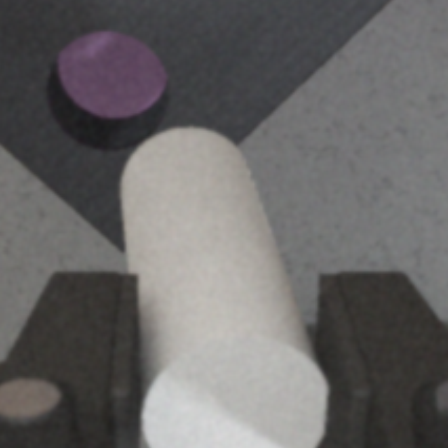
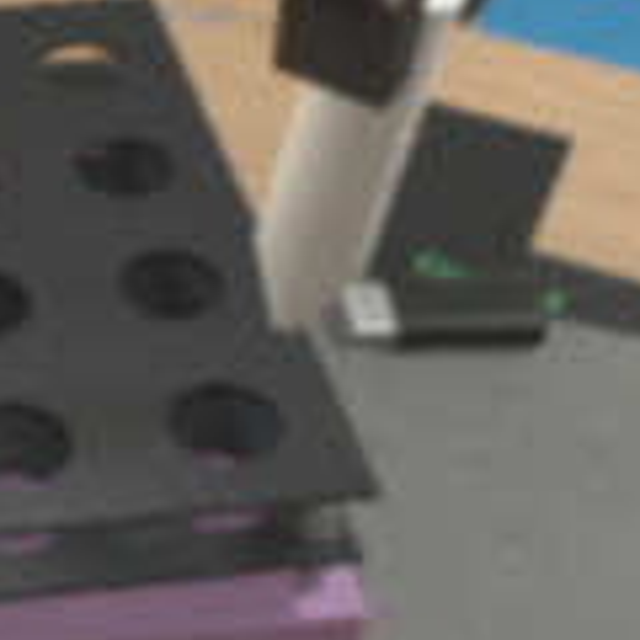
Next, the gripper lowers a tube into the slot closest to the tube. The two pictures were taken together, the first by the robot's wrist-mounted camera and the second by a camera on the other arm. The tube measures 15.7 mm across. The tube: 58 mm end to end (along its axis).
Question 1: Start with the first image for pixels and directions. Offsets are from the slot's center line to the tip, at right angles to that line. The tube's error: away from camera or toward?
Away from the camera.

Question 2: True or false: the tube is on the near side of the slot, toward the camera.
False

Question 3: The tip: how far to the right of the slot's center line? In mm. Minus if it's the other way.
10.0

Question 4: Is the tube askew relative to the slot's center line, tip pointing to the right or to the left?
left

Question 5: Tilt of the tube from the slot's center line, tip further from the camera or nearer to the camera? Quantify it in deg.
nearer, 4°

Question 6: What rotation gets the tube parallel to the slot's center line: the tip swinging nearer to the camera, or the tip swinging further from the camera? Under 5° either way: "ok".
ok
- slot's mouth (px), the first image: [108, 92]
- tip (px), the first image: [176, 142]
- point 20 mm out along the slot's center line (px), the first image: [98, 136]
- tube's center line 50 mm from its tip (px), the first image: [224, 357]
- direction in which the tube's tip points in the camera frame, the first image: [-0.09, -0.47, 0.88]
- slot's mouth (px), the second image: [224, 422]
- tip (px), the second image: [285, 322]
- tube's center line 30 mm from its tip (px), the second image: [341, 158]
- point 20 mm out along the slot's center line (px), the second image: [241, 324]
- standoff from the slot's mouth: 14.8 mm
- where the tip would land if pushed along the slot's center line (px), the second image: [271, 394]
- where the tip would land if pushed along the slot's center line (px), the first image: [176, 110]
